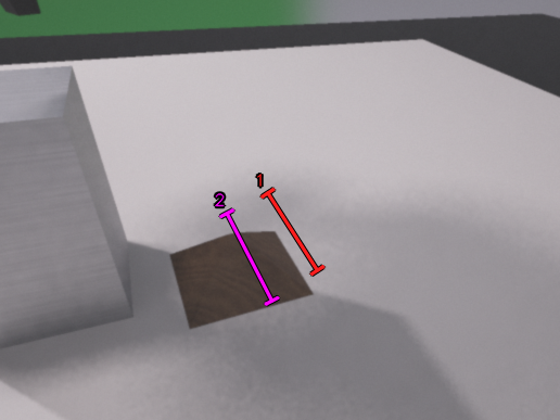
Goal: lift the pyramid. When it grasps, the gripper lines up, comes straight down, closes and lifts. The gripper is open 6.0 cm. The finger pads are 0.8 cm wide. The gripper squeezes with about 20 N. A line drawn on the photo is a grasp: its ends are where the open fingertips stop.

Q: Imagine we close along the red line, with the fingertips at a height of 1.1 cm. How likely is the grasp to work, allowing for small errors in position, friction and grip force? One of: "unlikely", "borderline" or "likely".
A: unlikely
